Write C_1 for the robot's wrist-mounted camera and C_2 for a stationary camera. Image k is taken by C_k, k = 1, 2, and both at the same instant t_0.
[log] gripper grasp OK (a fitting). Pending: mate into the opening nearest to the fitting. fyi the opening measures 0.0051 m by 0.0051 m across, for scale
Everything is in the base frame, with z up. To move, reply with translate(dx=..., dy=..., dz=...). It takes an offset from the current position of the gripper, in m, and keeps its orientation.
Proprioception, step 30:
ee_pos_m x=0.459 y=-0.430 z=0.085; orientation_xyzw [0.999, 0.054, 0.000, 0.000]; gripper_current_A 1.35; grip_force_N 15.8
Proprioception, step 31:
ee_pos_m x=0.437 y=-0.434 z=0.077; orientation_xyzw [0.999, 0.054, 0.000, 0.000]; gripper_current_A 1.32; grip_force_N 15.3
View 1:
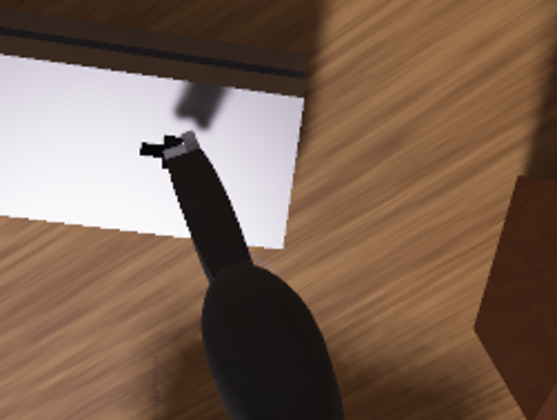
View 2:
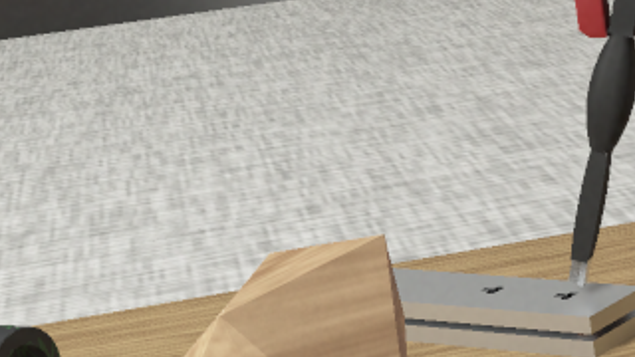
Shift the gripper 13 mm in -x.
translate(dx=-0.013, dy=0.000, dz=0.000)

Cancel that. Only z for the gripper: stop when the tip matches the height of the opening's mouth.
translate(dx=0.000, dy=0.000, dz=-0.003)
